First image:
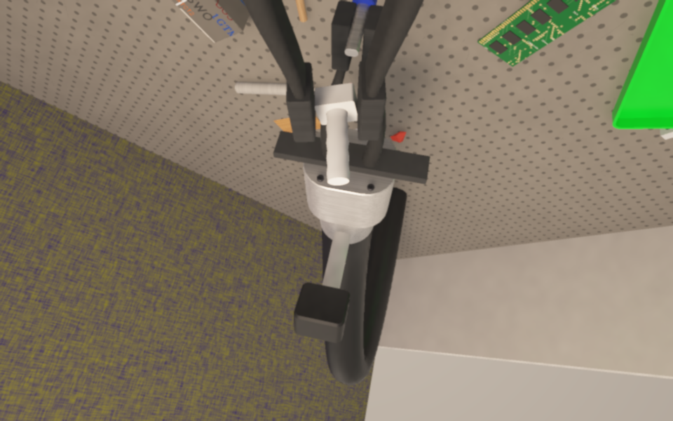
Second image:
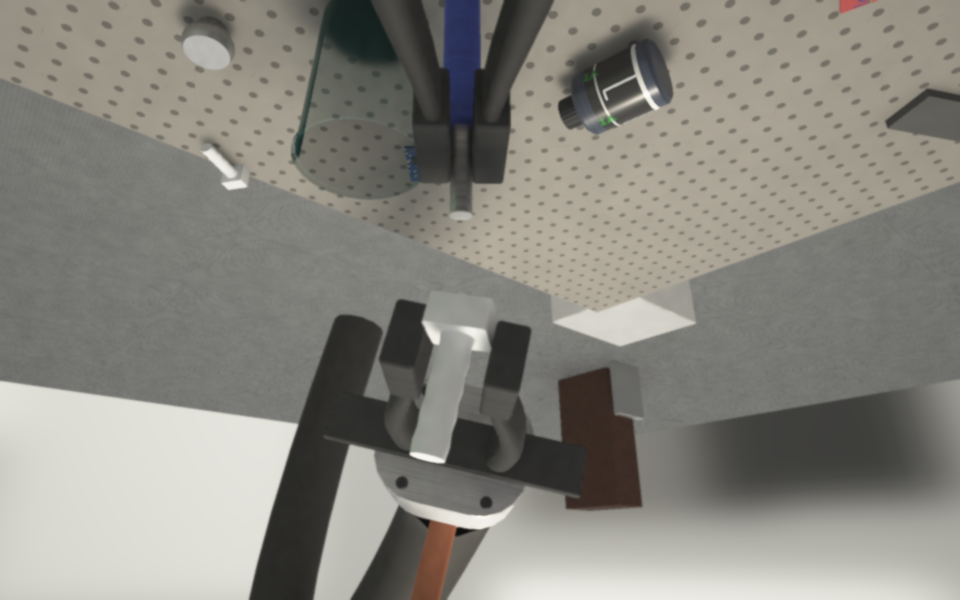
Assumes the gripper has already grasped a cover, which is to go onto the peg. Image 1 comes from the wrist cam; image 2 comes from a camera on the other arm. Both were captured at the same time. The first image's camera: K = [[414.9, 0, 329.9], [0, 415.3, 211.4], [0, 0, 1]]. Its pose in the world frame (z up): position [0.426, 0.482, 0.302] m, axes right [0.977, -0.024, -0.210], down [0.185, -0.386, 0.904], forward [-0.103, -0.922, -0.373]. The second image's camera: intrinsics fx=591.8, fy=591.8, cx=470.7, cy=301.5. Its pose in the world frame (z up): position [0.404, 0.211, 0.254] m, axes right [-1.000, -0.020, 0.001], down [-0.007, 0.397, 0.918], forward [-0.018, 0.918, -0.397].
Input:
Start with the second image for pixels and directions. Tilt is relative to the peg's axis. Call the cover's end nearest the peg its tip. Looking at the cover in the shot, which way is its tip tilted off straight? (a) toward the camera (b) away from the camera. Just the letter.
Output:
b

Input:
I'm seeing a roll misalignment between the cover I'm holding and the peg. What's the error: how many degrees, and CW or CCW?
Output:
10° CCW

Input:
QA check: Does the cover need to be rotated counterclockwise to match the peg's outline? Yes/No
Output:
No

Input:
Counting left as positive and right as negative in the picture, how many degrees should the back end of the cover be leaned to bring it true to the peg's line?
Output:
-13°

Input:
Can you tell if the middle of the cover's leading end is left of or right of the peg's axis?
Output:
right

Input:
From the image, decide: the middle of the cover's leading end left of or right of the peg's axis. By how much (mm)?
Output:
1 mm right

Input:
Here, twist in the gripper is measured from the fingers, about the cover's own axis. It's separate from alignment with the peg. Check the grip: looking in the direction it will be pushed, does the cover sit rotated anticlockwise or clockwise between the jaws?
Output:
It sits rotated anticlockwise between the jaws.

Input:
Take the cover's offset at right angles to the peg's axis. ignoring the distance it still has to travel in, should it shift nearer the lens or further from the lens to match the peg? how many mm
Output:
nearer the lens, 1 mm

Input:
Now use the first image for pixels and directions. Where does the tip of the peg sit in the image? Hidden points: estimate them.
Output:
(351, 52)

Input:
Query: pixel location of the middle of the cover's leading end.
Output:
(336, 95)

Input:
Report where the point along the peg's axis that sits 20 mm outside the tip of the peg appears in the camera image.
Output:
(342, 89)

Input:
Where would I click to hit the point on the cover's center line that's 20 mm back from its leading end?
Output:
(337, 138)

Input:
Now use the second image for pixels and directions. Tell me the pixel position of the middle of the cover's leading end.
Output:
(465, 306)

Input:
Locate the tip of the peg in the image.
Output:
(460, 215)

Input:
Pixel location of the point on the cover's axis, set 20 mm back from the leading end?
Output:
(446, 381)

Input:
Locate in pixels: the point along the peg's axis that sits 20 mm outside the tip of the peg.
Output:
(460, 286)

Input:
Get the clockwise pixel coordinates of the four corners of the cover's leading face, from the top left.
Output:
(430, 288), (493, 297), (499, 322), (441, 314)

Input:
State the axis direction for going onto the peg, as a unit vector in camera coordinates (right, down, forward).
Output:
[0.00, -0.93, 0.37]

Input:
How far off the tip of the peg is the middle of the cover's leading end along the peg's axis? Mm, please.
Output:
25 mm

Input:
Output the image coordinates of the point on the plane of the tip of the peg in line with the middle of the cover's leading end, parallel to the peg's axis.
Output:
(466, 218)

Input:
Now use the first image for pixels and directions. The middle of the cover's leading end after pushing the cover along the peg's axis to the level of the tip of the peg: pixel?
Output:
(348, 49)

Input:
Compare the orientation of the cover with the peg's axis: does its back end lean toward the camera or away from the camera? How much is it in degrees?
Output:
1° away
